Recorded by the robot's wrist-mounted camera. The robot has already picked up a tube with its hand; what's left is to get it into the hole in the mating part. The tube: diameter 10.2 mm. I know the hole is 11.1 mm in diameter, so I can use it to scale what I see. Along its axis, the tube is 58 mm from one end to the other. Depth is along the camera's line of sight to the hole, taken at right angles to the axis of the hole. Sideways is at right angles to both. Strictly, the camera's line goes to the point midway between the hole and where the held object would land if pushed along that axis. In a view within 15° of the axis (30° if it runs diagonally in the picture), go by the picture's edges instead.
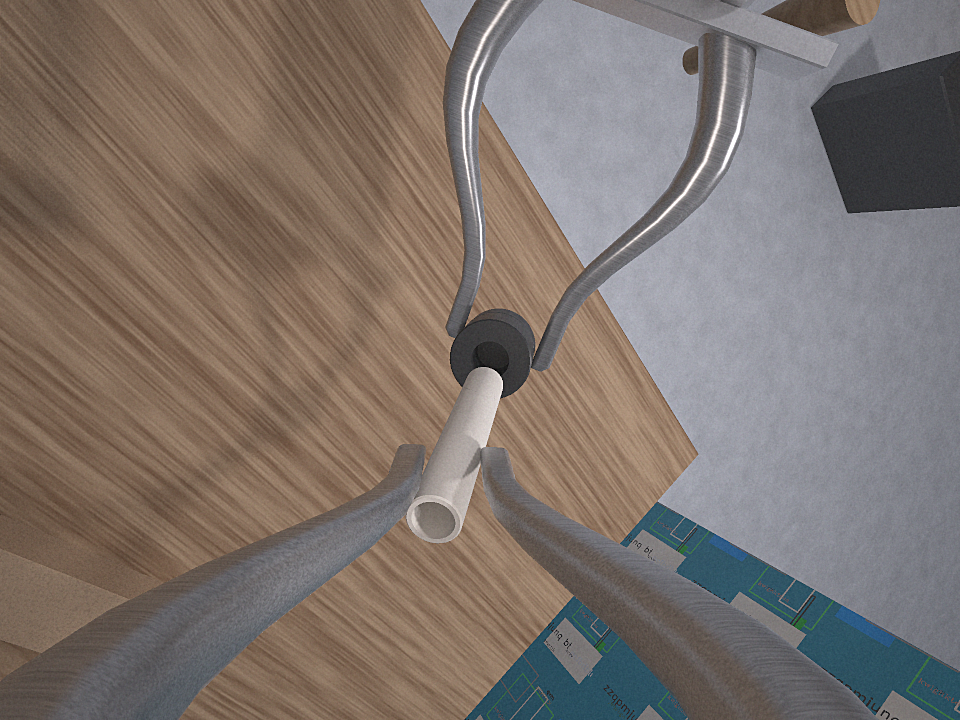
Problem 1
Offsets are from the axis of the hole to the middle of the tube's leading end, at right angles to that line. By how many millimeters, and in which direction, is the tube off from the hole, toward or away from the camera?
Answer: 4.0 mm away from the camera

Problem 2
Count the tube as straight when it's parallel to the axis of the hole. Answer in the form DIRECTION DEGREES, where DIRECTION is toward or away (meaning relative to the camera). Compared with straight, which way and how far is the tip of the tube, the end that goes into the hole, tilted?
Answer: toward 8.0

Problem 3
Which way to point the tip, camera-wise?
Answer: Away from the camera.
